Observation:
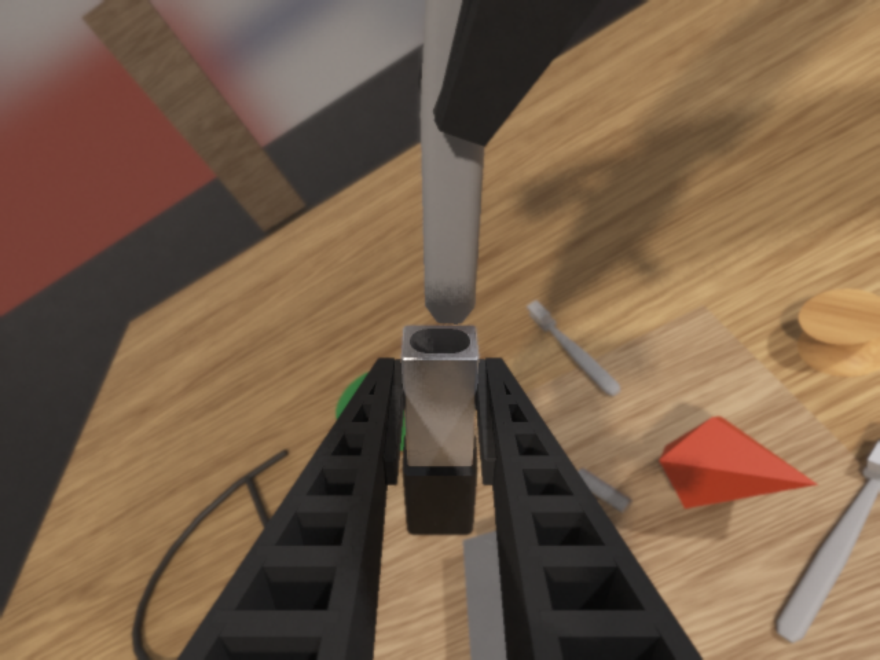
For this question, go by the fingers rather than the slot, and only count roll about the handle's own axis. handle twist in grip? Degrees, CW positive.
+13.2°
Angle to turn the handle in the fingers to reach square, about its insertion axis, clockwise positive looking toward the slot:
-13.2°
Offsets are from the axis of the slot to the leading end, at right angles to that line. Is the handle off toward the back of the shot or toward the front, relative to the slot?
Toward the back
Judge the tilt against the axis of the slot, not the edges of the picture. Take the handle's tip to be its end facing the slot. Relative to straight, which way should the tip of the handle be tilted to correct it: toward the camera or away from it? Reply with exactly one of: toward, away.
toward
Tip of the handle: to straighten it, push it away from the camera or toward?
Toward
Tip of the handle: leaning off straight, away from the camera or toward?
Away
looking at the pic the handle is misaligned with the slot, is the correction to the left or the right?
to the left
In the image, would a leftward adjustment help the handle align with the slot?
Yes
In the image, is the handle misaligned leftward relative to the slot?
No
